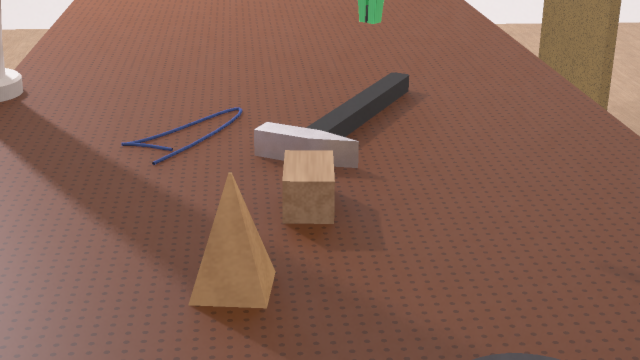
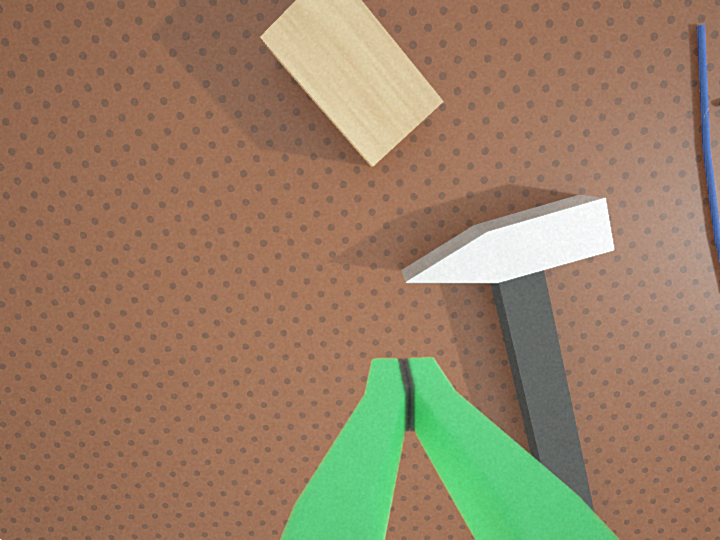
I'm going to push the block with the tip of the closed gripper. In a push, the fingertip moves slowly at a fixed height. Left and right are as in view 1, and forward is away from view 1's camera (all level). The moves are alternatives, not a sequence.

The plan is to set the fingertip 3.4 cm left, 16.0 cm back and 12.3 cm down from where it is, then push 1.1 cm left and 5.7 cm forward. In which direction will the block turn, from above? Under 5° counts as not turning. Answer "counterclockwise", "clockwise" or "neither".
neither

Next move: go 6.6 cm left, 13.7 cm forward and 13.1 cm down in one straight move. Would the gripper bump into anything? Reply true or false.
false

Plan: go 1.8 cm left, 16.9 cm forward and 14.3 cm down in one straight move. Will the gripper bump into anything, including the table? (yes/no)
yes

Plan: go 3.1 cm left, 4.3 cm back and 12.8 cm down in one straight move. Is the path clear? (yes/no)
no
